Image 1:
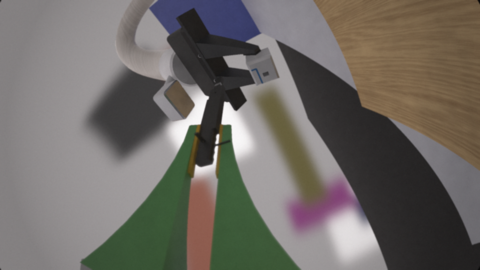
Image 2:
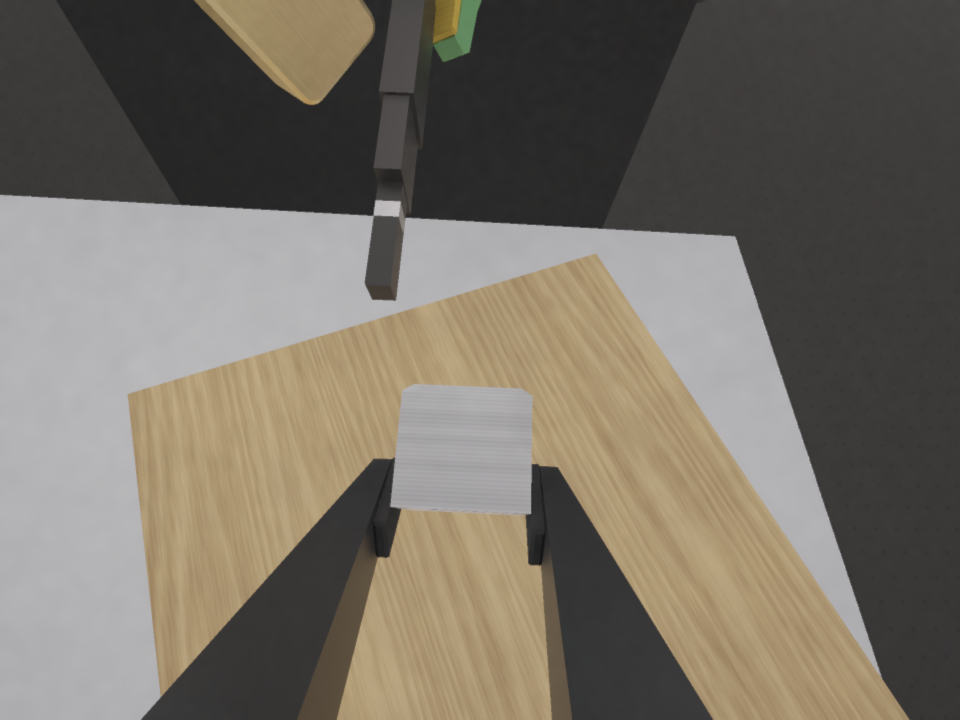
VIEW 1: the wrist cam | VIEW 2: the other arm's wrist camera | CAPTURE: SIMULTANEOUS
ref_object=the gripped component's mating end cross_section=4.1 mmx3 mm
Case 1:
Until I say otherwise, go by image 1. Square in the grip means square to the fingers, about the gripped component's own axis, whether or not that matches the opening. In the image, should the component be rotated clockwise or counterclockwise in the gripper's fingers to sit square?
clockwise

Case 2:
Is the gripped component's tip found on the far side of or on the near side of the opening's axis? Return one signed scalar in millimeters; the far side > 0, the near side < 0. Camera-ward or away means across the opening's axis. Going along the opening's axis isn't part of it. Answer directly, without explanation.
0.5

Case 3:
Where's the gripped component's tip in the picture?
(220, 78)

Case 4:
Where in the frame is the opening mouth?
(265, 74)

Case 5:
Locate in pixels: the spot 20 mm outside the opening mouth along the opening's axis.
(269, 88)

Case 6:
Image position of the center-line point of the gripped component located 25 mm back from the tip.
(215, 99)

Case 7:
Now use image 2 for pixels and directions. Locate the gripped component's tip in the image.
(380, 293)

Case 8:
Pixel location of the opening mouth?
(483, 400)

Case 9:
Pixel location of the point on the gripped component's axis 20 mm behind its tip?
(397, 154)

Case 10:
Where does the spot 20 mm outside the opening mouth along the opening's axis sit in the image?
(488, 295)

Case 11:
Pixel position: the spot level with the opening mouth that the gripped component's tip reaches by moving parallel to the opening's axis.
(375, 333)

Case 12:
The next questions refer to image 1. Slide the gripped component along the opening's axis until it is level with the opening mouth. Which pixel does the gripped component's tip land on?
(220, 75)
